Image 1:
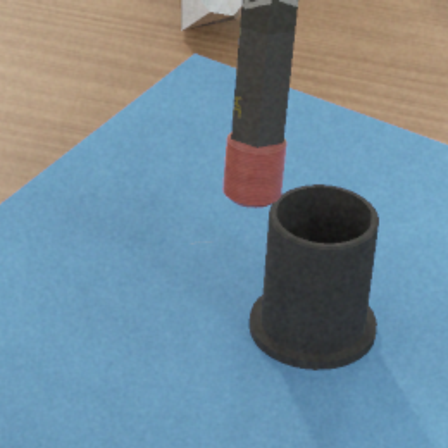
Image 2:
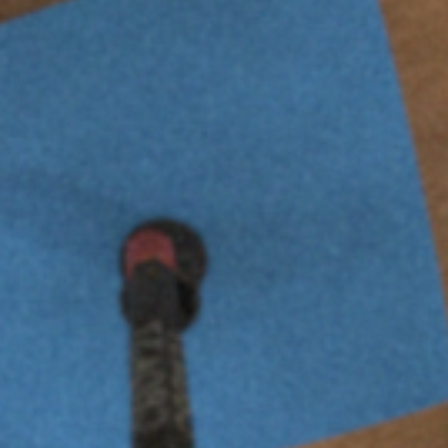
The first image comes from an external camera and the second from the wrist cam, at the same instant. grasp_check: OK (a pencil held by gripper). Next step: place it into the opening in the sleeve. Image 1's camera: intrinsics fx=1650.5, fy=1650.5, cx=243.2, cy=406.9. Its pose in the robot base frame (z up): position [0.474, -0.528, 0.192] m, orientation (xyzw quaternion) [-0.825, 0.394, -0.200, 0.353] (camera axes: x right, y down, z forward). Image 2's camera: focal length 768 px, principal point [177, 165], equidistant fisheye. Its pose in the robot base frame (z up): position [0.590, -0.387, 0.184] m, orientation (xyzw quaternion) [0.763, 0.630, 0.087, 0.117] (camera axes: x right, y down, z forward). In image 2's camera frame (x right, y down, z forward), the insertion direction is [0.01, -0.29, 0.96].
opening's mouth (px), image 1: [324, 214]
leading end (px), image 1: [251, 197]
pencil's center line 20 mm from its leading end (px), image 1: [262, 76]
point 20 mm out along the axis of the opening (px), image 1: [335, 111]
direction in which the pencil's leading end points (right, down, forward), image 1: [-0.08, 0.82, 0.57]
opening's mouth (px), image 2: [160, 304]
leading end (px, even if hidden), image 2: [149, 249]
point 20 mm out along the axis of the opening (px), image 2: [156, 350]
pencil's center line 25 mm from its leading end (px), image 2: [154, 321]
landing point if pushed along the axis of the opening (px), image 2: [152, 226]
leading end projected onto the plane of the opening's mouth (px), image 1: [247, 259]
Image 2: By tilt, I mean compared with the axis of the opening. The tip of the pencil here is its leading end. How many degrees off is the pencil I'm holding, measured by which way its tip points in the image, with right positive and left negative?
-5°
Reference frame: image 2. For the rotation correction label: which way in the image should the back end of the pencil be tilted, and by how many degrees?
Left, 5°
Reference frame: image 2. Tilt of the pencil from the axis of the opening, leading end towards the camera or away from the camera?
towards
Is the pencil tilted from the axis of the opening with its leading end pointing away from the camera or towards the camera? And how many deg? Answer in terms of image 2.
6 deg towards
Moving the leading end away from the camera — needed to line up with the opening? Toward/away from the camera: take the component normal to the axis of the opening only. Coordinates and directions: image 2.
yes
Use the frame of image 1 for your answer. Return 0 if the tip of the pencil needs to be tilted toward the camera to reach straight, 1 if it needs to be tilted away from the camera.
1
